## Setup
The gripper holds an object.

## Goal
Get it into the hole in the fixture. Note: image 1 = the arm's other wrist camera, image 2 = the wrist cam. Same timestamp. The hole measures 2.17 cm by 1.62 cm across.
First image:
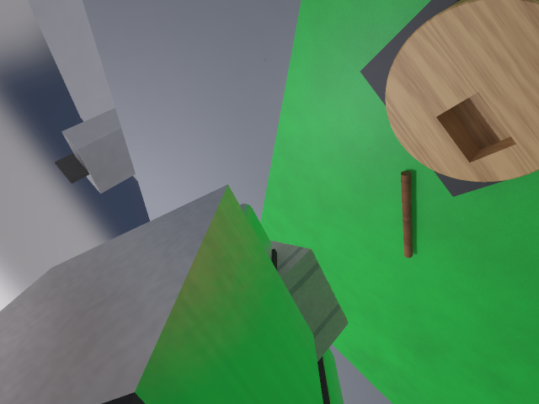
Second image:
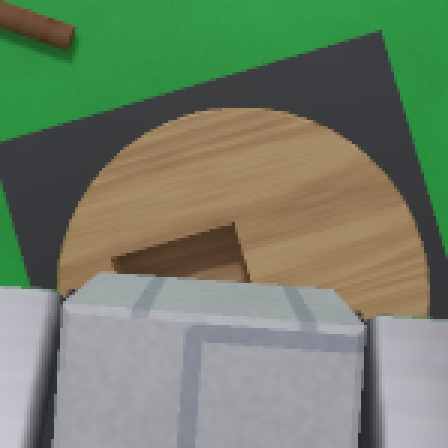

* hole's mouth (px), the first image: (473,129)
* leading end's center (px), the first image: (307,278)
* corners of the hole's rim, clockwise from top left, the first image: (436,117), (478,91), (516,144), (469,162)
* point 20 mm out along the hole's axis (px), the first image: (449,156)
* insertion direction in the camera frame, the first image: [0.69, -0.56, 0.46]
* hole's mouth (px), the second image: (185,286)
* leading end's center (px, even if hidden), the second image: (209,364)
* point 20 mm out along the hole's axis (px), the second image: (180,301)
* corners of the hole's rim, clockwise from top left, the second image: (110,257), (233,222), (260,315), (137,349)
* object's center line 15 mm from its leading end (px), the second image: (207,399)
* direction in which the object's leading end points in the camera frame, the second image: [0.07, 0.00, 1.00]
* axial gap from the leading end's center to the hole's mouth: 86.8 mm
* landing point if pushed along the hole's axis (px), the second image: (216,271)
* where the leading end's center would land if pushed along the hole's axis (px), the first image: (461,118)
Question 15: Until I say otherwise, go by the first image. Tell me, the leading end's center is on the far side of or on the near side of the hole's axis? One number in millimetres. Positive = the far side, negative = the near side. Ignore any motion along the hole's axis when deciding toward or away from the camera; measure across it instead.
-1.1
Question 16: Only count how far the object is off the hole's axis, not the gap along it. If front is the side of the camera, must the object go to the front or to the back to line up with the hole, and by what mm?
To the back, 1.1 mm.
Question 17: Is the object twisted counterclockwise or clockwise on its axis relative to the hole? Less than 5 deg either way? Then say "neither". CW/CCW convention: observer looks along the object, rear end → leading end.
clockwise
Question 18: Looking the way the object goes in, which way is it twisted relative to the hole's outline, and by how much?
Clockwise, 20.0°
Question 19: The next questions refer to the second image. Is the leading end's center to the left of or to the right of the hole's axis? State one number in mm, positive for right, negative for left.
5.2
